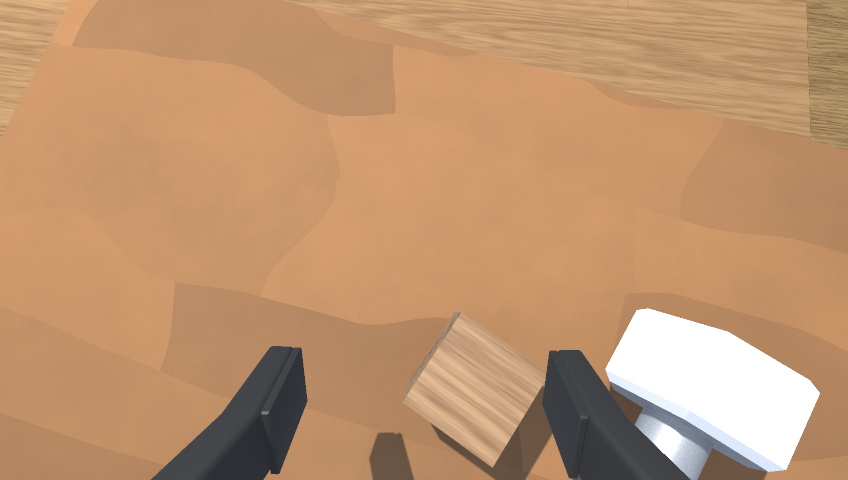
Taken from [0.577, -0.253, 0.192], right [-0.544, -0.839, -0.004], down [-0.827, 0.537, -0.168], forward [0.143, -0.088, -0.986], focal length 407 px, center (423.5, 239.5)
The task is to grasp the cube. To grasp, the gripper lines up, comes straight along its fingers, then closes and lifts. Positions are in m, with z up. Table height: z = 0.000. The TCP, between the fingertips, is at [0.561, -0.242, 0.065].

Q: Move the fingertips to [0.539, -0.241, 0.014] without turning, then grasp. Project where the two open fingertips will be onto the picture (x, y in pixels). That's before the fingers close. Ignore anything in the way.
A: [364, 401] and [538, 403]

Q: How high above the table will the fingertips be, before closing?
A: 0.014 m

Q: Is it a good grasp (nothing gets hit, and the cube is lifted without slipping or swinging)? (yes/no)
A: yes

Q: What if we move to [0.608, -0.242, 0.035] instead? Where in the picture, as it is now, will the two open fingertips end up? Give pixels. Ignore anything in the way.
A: [266, 255] and [450, 257]

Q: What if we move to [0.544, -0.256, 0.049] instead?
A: [380, 385] and [595, 387]

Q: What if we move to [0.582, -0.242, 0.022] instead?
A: [310, 313] and [484, 315]
